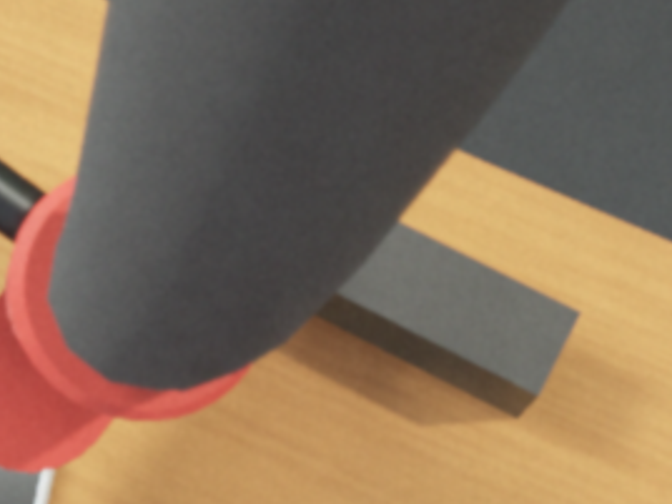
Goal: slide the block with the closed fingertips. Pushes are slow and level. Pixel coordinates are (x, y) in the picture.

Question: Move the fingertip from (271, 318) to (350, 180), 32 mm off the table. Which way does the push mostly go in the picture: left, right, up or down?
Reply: up

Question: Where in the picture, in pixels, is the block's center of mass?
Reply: (427, 308)

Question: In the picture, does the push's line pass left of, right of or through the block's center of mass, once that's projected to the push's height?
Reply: Left of it

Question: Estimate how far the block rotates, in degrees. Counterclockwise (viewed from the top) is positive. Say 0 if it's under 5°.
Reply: -44
